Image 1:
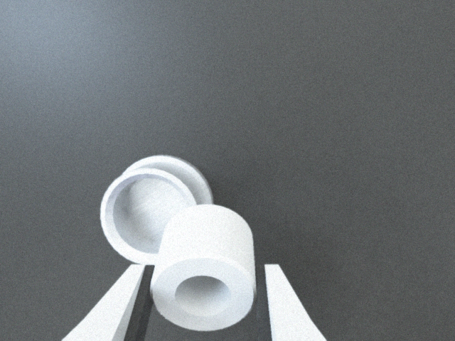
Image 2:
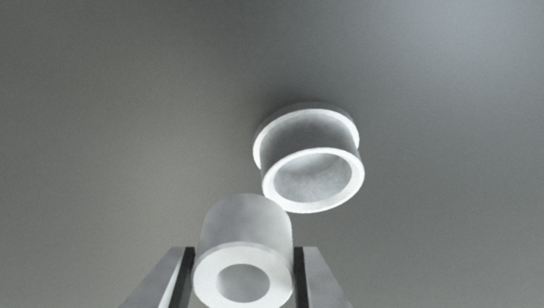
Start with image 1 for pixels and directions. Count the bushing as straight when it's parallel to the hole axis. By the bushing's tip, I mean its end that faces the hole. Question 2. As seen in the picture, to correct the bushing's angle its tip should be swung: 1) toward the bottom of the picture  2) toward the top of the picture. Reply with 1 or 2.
1
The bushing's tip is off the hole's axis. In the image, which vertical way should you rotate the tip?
Down
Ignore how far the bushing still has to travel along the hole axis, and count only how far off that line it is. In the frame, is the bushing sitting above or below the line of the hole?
Below
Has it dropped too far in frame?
Yes
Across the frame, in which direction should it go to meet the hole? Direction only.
left
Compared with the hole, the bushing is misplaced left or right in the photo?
Right
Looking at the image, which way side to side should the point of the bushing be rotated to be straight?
Right
